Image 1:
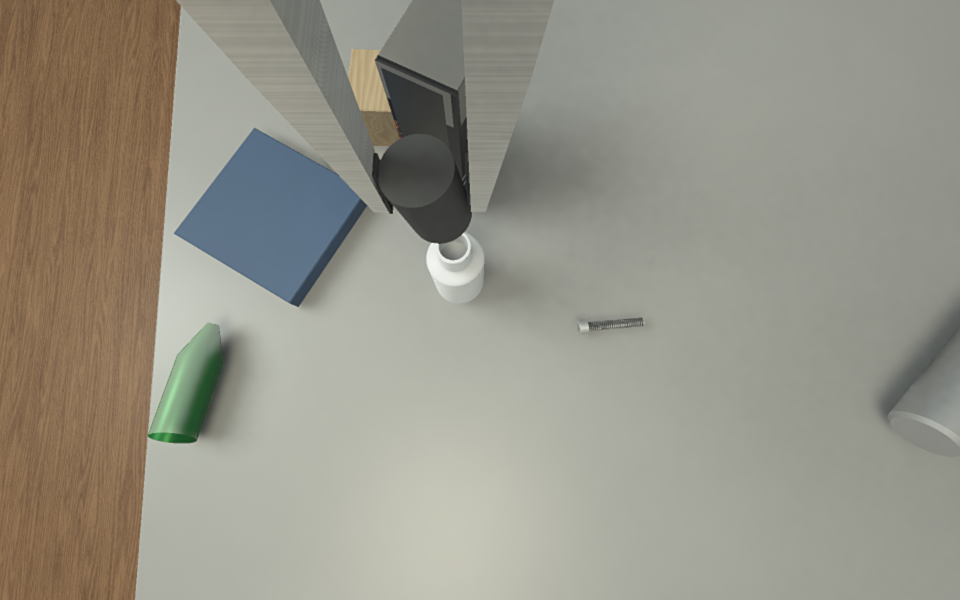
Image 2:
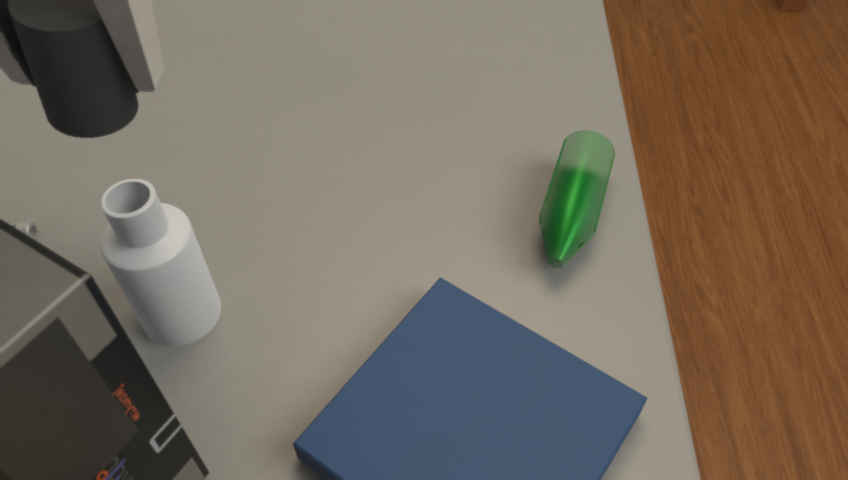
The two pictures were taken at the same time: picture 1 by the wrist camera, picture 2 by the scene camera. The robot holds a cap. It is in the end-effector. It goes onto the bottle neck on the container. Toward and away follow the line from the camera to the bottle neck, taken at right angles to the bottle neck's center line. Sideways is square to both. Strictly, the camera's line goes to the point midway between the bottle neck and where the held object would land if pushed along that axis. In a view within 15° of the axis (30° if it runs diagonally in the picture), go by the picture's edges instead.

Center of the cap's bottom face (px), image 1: (441, 213)
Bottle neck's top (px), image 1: (453, 246)
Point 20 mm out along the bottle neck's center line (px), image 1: (449, 228)
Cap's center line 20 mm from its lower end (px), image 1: (425, 187)
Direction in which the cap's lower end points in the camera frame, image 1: [0.13, 0.18, 0.97]
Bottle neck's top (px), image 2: (127, 197)
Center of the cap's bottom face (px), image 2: (93, 108)
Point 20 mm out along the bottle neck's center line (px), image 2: (103, 145)
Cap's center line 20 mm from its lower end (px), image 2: (74, 41)
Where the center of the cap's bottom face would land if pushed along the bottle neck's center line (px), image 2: (134, 198)
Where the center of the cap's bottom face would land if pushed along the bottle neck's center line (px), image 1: (448, 245)
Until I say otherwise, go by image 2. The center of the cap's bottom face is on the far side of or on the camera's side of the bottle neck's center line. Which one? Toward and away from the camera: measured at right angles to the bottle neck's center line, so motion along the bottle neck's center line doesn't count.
Camera's side
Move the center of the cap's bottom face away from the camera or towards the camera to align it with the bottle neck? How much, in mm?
1.5 mm away
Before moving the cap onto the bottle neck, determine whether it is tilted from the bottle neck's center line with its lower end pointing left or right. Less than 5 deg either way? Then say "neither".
Left
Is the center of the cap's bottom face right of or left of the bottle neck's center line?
Right
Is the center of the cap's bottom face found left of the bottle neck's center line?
No
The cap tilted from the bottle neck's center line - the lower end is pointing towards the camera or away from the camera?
Away
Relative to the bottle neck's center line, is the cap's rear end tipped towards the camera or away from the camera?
Towards
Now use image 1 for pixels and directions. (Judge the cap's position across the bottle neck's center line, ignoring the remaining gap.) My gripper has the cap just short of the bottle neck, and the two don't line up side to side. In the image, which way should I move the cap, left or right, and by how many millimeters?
Right, 1.9 mm
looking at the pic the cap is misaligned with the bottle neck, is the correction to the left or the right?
to the right
